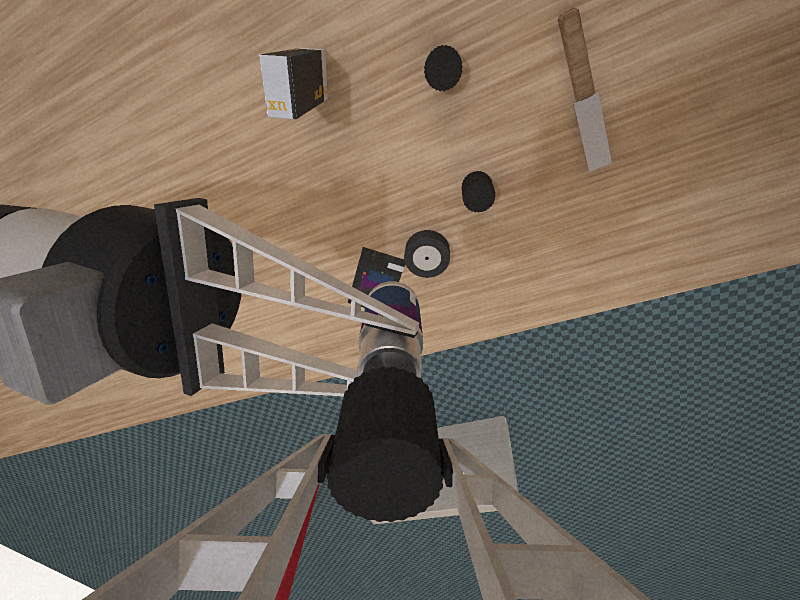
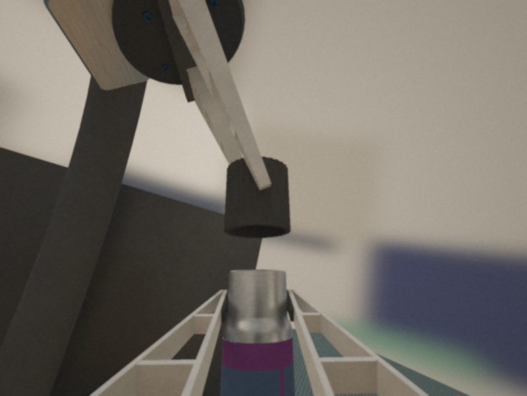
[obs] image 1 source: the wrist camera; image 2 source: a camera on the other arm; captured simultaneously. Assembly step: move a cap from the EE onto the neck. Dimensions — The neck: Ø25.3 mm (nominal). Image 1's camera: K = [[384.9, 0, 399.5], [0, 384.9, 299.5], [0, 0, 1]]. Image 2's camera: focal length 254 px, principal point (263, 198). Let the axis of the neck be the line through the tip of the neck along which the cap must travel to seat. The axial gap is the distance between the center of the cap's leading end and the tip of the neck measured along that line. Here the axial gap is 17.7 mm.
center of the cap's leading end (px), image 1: (388, 405)
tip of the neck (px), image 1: (389, 375)
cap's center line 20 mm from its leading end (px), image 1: (386, 449)
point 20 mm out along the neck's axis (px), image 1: (388, 409)
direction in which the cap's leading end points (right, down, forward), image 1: [0.00, -0.40, 0.91]
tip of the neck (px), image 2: (257, 271)
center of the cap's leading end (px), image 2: (257, 232)
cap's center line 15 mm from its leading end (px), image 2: (257, 201)
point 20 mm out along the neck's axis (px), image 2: (257, 227)
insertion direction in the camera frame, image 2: [0.01, 0.94, -0.34]
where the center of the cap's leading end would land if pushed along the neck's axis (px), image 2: (257, 271)
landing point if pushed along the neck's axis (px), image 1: (389, 375)
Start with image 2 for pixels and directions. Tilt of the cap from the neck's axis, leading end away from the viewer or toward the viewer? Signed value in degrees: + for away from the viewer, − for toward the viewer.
0
